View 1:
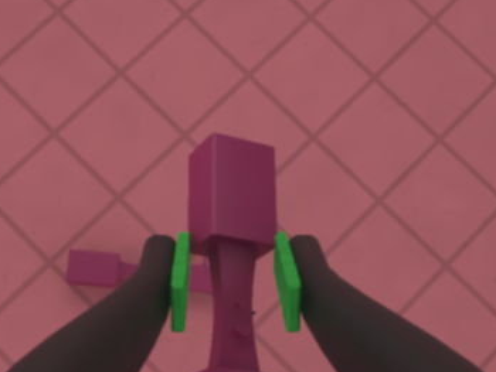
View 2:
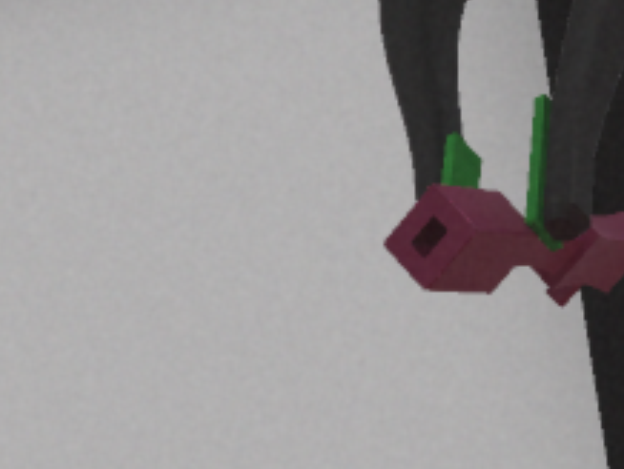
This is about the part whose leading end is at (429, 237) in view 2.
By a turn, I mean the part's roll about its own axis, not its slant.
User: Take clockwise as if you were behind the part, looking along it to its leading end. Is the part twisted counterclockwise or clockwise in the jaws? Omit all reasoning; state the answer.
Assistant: Clockwise
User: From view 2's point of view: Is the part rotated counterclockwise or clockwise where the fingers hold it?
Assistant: Counterclockwise
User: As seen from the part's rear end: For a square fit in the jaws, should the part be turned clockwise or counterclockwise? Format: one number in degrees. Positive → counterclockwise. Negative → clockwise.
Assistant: +27
